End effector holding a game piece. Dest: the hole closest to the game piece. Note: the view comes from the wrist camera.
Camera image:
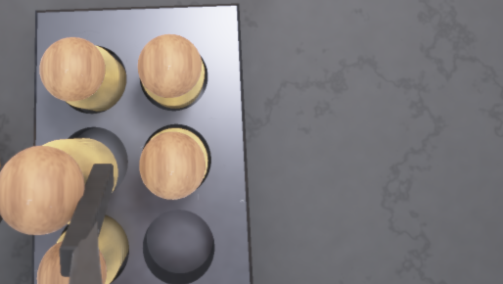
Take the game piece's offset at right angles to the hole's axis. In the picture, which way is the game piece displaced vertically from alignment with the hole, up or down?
Down

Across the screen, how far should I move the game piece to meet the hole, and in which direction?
1 mm to the left

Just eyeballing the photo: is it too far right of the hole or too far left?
It's too far right.
